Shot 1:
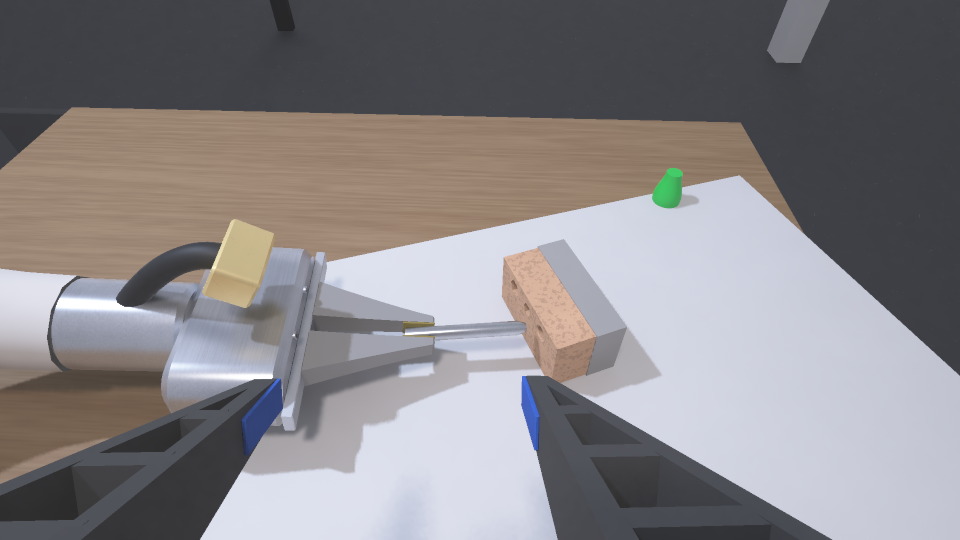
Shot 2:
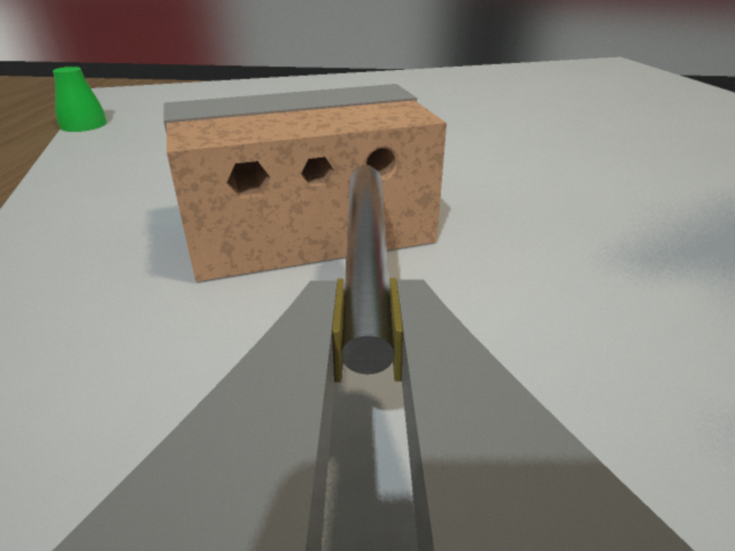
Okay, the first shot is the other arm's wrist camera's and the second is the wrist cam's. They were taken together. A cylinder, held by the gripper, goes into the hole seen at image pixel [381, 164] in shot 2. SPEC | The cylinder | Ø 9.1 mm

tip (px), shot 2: (365, 173)
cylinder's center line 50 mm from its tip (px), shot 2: (366, 272)
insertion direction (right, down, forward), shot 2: [-0.30, -0.53, 0.79]
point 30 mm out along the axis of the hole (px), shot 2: (419, 206)
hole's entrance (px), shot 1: (540, 333)
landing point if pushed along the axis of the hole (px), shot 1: (535, 324)
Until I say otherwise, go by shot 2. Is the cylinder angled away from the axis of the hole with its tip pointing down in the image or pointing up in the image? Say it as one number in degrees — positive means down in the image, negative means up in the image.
-1.3
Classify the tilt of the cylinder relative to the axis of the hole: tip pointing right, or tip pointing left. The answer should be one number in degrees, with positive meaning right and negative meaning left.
17.1
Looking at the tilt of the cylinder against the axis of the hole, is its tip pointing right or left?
right
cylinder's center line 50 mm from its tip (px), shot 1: (446, 332)
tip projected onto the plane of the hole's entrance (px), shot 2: (359, 165)
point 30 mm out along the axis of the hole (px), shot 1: (495, 347)
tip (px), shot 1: (526, 327)
